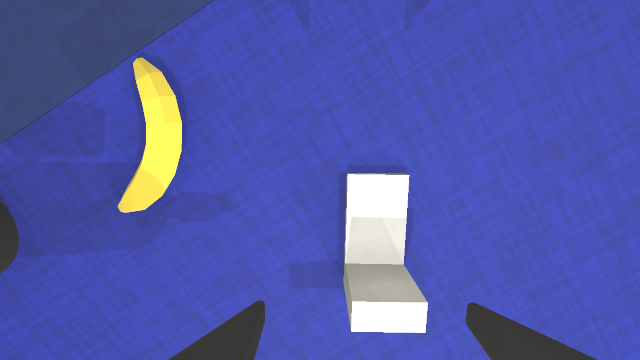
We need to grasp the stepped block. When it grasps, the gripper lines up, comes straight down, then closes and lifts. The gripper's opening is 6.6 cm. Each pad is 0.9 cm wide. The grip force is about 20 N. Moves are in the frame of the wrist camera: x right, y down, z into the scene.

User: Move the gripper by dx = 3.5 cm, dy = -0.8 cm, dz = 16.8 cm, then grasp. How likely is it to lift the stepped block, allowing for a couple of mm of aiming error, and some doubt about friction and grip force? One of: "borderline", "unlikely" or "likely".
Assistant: likely

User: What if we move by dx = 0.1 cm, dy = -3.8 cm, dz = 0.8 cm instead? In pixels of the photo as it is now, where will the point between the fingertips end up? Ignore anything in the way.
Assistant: [365, 194]

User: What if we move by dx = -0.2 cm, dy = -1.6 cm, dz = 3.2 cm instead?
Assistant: [349, 243]

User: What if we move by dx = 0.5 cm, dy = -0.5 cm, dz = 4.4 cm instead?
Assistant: [361, 261]
